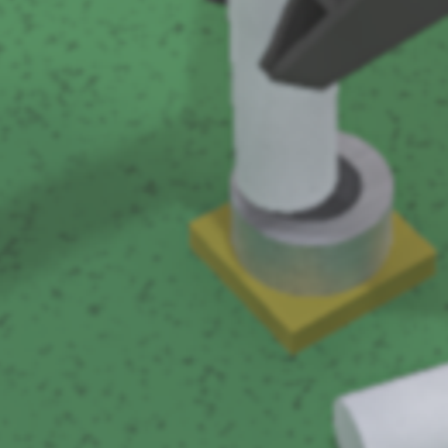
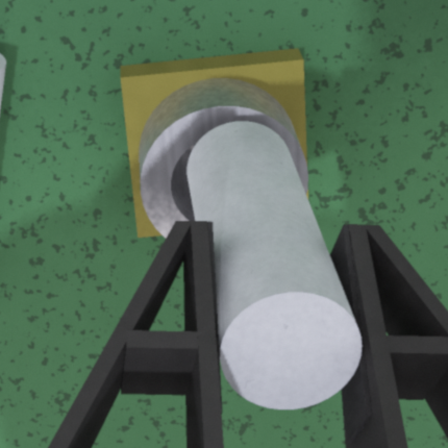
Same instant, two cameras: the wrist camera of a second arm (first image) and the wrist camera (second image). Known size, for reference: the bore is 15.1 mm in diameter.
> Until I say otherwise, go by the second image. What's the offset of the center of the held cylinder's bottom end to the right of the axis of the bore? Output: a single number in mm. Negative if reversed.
3
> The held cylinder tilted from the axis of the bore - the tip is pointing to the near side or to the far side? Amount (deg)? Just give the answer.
Near side, 1.2 degrees
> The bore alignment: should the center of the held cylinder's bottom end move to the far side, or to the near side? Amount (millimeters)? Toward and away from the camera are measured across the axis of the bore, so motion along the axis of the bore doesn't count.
Far side, 3 mm
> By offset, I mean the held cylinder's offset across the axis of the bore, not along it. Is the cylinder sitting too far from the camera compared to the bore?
No
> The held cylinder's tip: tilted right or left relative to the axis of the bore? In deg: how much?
Left, 1.0 degrees
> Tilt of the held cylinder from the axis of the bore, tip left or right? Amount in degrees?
Left, 1.0 degrees
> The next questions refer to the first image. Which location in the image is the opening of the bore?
(311, 185)
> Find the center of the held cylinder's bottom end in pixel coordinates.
(286, 176)
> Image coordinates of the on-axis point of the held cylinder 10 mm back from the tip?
(285, 125)
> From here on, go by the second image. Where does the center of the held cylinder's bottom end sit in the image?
(239, 169)
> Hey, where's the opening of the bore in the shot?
(224, 184)
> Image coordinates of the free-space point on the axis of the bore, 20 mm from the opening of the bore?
(237, 252)
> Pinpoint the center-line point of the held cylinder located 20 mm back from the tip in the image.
(259, 239)
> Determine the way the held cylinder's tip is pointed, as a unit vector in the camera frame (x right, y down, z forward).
[0.00, -0.43, 0.90]
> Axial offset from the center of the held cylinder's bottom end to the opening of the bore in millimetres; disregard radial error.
2 mm
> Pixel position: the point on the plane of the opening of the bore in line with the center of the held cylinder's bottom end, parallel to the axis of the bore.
(237, 163)
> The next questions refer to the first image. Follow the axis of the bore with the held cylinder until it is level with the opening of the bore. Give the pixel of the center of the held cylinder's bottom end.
(286, 185)
